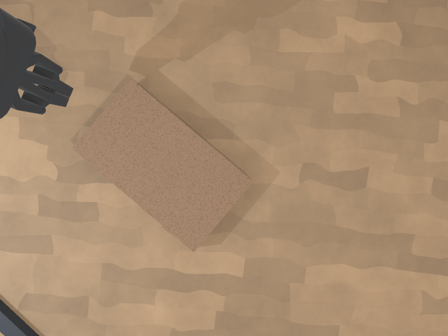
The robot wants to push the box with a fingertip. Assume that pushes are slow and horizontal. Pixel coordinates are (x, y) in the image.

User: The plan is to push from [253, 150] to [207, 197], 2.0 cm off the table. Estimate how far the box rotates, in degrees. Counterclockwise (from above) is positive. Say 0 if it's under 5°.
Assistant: -26
